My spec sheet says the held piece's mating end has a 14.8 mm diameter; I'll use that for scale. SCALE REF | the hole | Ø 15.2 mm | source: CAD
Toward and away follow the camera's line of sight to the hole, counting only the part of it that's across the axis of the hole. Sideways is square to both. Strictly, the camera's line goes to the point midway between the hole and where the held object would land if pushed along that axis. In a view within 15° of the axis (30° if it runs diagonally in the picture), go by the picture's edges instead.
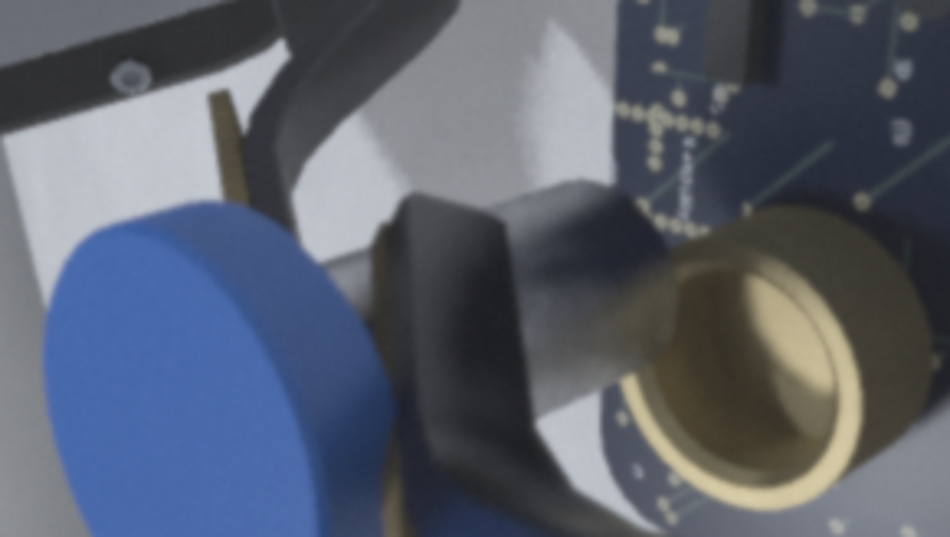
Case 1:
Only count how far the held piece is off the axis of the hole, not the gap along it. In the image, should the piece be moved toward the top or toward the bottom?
Bottom

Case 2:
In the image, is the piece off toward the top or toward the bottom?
Top

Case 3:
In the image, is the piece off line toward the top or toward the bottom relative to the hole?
Toward the top

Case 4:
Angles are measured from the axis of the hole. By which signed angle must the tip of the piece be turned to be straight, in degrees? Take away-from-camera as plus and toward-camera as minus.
-2°

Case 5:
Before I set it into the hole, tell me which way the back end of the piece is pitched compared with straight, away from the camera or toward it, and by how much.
Toward the camera by 2°

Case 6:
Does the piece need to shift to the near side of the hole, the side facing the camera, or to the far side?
near

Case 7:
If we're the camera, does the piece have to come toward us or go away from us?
toward us

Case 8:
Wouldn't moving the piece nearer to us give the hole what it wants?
Yes
